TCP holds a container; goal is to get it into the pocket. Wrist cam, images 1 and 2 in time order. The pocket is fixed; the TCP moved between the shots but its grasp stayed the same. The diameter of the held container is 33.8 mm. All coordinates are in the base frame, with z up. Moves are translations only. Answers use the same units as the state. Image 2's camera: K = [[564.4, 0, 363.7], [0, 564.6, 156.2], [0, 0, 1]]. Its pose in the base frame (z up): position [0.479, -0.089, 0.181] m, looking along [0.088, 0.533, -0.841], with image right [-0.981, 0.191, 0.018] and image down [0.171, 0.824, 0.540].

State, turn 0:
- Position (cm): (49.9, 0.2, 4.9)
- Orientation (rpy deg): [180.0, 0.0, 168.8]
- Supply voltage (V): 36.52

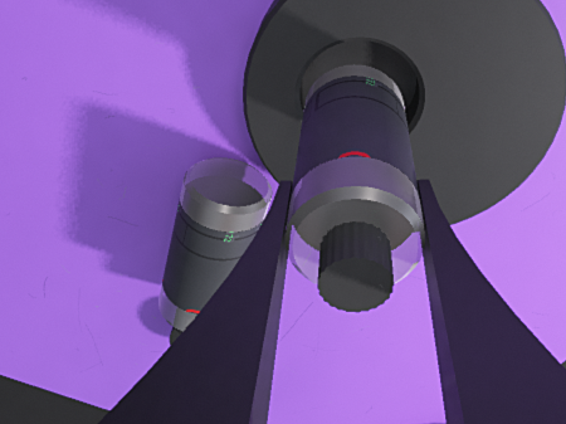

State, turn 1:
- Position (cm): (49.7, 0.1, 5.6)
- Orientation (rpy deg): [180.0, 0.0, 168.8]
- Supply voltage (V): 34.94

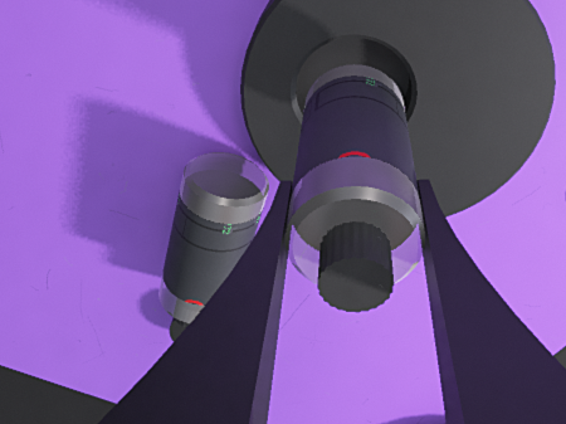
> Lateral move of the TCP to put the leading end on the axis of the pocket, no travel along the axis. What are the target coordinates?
(49.7, 0.3, 5.6)

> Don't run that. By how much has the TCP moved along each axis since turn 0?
(-0.2, -0.1, 0.7)
